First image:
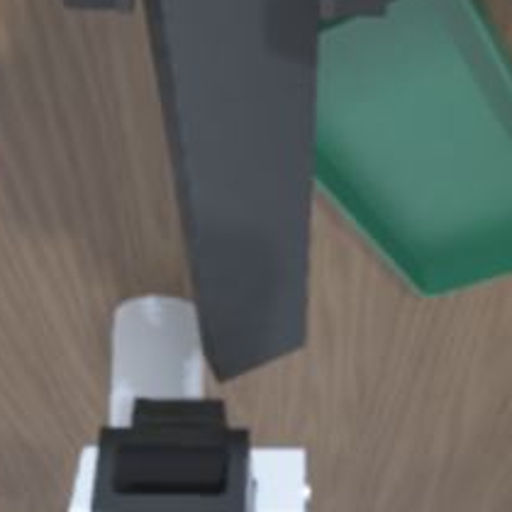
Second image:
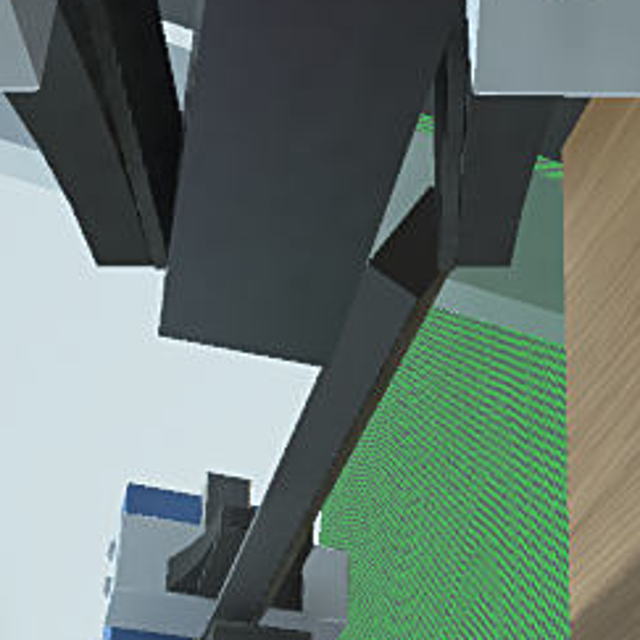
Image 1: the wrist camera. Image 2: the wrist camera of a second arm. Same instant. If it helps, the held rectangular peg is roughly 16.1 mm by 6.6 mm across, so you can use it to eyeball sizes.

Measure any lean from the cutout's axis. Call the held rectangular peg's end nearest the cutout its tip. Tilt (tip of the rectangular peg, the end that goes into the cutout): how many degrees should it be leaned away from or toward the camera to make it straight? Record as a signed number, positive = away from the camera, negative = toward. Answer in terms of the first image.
-3°
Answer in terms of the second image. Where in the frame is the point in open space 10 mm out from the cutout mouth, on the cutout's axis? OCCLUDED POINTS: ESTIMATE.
[234, 322]
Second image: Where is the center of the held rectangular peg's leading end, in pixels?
[425, 239]
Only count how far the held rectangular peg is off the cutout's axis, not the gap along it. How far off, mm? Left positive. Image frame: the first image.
-16 mm
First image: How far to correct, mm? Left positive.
16 mm
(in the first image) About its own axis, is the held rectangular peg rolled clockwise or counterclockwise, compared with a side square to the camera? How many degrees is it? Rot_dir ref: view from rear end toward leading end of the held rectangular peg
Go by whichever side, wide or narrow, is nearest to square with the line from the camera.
Counterclockwise, 22°
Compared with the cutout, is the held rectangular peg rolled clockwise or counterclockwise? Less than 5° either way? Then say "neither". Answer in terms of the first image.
Counterclockwise
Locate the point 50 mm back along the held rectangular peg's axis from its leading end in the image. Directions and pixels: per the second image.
[302, 487]
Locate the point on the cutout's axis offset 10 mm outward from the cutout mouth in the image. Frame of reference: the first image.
[164, 443]
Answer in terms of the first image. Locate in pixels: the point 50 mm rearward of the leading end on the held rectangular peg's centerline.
[242, 161]
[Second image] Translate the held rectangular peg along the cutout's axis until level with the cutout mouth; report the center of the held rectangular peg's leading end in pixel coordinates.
[443, 197]
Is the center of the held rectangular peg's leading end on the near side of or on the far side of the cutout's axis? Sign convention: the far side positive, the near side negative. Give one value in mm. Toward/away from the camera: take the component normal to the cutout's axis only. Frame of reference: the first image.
16
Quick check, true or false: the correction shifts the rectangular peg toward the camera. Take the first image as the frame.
True
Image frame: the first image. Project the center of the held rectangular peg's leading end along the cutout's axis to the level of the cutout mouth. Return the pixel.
[255, 366]
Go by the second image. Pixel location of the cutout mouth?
[251, 249]
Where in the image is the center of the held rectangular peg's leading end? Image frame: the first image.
[254, 349]
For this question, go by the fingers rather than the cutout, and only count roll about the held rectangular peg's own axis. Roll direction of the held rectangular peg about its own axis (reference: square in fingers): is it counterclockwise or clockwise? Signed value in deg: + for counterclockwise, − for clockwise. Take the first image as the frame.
28
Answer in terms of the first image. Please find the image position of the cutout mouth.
[171, 469]
